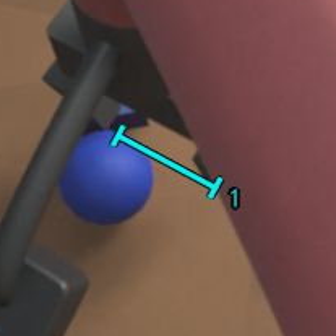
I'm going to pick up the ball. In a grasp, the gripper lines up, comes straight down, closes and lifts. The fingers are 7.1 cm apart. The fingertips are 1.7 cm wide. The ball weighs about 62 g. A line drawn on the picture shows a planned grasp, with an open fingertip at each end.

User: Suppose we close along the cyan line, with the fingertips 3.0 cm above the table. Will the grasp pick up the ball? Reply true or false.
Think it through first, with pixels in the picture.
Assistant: Open fingertips: [118, 135] and [215, 187]
Way in: a finger hits the ball at [106, 133].
Answer: false
